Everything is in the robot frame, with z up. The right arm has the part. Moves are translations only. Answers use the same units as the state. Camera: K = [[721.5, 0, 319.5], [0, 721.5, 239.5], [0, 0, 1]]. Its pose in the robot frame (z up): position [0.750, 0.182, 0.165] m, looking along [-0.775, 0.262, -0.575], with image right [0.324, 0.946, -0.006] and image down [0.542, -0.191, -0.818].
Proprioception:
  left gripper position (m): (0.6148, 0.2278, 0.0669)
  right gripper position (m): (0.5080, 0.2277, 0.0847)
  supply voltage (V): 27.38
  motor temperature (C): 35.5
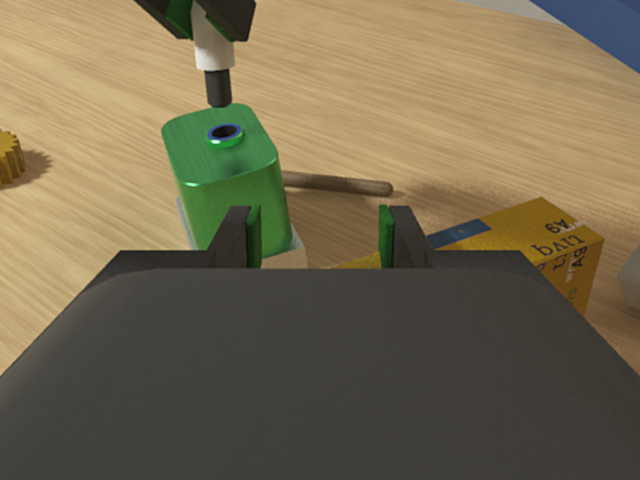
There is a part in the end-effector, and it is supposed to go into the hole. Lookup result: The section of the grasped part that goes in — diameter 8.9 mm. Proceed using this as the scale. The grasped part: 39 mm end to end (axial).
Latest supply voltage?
27.38 V
